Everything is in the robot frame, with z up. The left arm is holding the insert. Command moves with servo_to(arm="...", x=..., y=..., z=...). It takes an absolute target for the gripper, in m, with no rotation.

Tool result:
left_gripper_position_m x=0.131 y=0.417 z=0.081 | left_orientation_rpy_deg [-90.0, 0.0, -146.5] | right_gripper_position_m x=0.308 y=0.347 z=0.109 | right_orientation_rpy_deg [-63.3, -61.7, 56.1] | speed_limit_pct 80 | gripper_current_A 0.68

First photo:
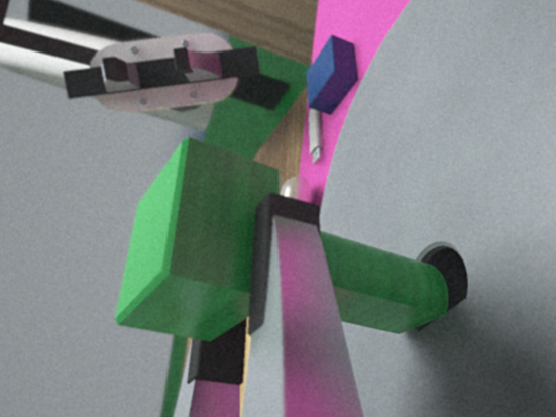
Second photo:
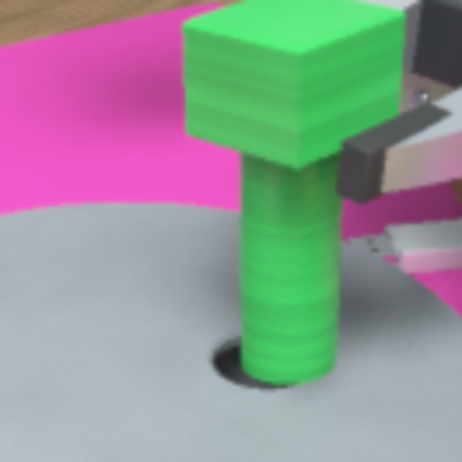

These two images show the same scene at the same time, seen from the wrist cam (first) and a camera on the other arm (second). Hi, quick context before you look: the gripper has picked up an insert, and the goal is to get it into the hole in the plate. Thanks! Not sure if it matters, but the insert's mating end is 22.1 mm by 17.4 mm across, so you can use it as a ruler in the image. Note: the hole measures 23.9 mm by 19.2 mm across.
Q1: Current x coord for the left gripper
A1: 0.131 m
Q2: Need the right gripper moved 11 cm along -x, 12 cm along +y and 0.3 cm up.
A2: servo_to(arm="right", x=0.198, y=0.467, z=0.112)
